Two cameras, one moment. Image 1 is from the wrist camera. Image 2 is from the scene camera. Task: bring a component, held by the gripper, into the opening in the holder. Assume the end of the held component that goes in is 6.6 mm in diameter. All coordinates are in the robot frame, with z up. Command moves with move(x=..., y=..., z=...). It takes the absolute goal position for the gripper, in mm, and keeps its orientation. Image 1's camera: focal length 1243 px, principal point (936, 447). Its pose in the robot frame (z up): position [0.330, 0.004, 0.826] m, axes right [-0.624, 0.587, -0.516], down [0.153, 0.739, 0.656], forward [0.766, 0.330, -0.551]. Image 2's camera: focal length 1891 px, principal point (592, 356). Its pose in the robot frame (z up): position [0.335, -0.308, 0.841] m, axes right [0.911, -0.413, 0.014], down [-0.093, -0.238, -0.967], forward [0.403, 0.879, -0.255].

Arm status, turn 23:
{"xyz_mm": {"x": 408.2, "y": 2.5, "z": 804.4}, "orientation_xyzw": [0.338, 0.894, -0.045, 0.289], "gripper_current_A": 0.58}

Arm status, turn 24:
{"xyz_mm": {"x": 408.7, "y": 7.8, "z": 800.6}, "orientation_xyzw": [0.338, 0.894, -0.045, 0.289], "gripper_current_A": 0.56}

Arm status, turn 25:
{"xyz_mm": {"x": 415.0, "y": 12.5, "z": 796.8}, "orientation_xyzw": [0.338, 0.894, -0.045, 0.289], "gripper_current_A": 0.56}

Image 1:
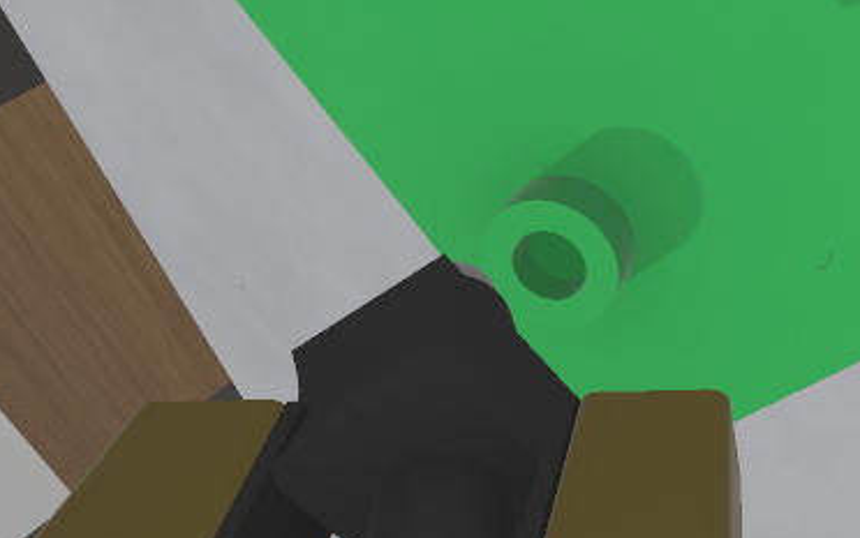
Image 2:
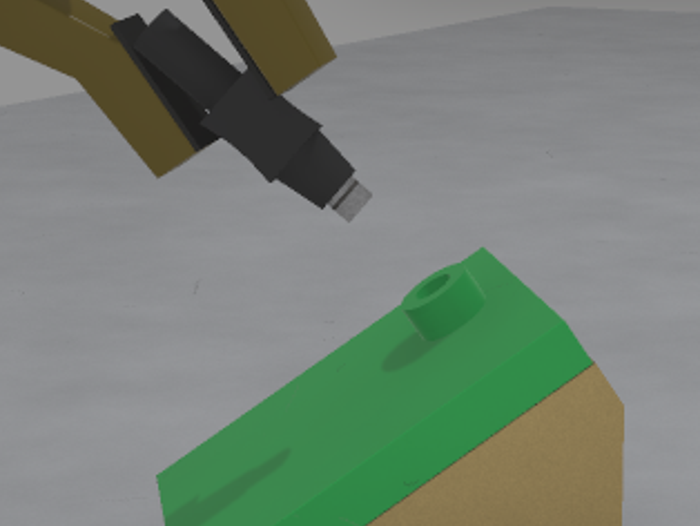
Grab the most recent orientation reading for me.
[0.338, 0.894, -0.045, 0.289]
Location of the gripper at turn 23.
{"x": 408.2, "y": 2.5, "z": 804.4}
